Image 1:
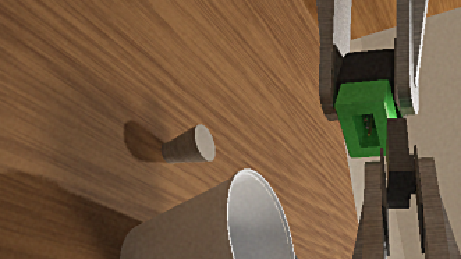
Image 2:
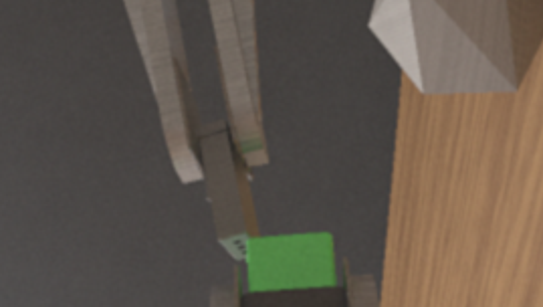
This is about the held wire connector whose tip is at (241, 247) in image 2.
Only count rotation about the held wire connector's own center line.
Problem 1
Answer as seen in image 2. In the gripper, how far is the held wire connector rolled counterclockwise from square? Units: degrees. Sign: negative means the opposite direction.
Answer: +6
